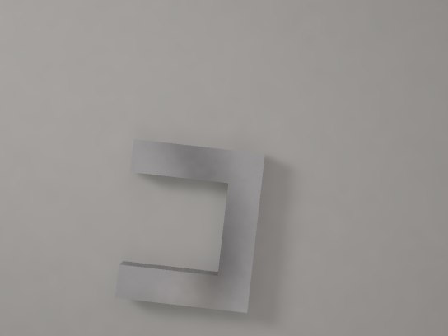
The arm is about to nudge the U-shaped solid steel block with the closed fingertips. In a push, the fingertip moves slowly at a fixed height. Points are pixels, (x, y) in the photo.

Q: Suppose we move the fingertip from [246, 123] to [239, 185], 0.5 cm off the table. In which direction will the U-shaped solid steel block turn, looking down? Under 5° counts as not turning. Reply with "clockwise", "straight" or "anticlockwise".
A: clockwise
